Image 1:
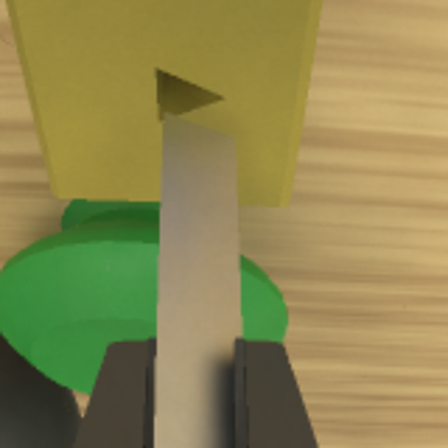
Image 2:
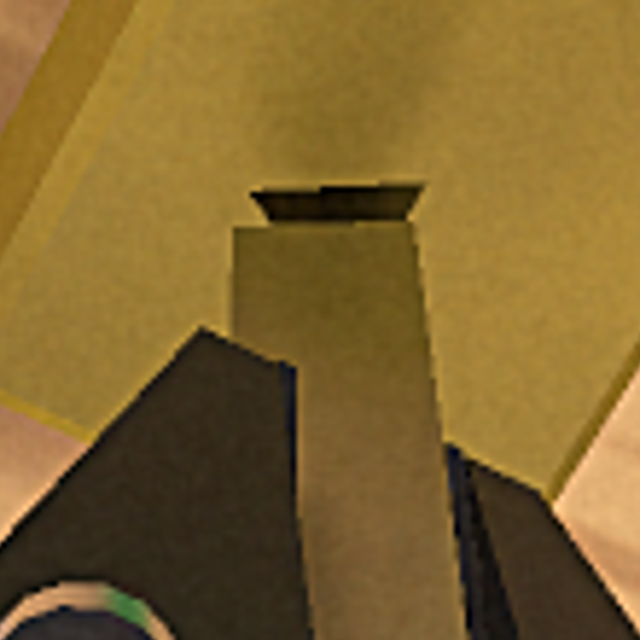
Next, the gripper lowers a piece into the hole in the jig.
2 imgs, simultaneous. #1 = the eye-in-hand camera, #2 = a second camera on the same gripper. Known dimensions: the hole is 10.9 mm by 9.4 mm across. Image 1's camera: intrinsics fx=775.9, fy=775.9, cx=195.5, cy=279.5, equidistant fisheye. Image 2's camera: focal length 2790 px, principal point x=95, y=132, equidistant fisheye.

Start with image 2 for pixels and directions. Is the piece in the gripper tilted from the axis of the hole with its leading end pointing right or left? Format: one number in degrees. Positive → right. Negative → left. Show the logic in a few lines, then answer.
Leading end at x=325, y=270
30 mm back along its center line: x=334, y=497
If it were straight, that would be at x=363, y=508
The difference has a component of 26.1 px left
At about 20.65 px/mm, that's 26.1 / 20.65 = 1.3 mm
Its back end leans asin(1.3 / 30) = 2° that way, so its leading end points right
So: 2
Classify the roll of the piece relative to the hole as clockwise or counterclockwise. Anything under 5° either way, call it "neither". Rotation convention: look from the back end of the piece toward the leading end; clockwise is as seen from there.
neither
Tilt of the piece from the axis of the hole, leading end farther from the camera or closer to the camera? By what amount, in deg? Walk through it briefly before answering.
Leading end at x=325, y=270
30 mm back along its center line: x=334, y=497
If it were straight, that would be at x=363, y=508
The difference has a component of 15.2 px closer to the camera
At about 18.23 px/mm, that's 15.2 / 18.23 = 0.8 mm
Its back end leans asin(0.8 / 30) = 2° that way, so its leading end points farther from the camera
So: Farther, 2°
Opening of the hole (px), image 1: x=180, y=96
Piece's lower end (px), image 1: x=188, y=136
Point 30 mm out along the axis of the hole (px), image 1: x=163, y=290
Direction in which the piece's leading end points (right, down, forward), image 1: [0.00, -0.86, 0.50]
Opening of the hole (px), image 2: x=339, y=234
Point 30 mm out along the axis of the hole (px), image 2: x=378, y=454
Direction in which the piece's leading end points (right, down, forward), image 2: [0.06, -0.32, 0.95]
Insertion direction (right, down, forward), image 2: [0.01, -0.34, 0.94]
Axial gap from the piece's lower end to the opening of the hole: 7.1 mm
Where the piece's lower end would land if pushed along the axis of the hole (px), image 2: x=317, y=225
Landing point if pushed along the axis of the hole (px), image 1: x=191, y=96
